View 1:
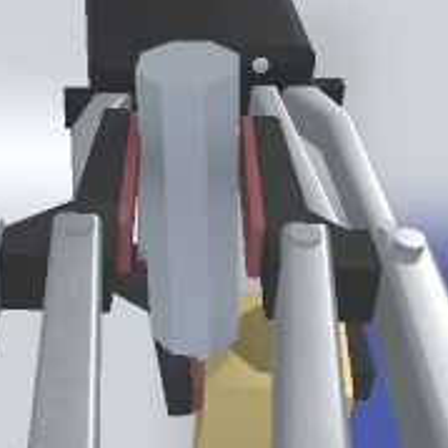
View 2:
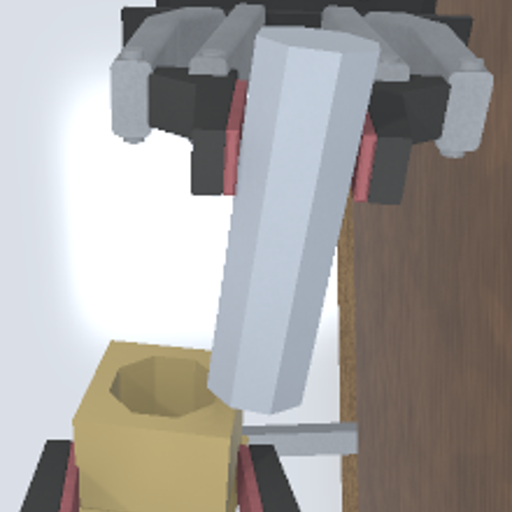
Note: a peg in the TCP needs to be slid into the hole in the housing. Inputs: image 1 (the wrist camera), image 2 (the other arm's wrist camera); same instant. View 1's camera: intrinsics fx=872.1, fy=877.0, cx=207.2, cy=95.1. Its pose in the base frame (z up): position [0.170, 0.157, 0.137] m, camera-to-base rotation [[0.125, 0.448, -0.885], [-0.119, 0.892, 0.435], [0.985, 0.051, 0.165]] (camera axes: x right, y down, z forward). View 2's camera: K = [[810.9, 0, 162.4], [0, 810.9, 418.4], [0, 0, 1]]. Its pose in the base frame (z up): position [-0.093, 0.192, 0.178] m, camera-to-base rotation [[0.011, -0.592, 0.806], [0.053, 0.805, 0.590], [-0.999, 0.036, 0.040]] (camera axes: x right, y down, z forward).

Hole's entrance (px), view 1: [278, 338]
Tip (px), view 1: [195, 324]
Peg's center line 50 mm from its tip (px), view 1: [189, 110]
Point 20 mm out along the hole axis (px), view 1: [288, 259]
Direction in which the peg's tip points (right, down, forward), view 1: [0.02, 0.88, 0.47]
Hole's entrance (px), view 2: [165, 385]
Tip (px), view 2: [255, 386]
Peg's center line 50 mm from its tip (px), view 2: [306, 106]
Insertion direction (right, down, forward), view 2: [0.00, 0.81, 0.59]
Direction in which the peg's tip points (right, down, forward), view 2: [-0.09, 0.82, 0.57]
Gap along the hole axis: 1.9 mm
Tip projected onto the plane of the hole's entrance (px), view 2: [255, 394]
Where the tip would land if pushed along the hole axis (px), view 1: [195, 331]

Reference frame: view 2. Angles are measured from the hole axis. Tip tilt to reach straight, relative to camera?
2° away from the camera.

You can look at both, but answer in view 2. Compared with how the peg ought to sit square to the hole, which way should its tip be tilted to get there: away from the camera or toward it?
Away from the camera

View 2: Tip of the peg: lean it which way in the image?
Right

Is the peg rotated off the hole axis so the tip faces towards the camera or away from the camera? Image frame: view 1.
Away

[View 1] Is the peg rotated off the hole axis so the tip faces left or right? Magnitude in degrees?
Right, 4°

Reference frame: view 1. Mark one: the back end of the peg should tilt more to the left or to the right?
right
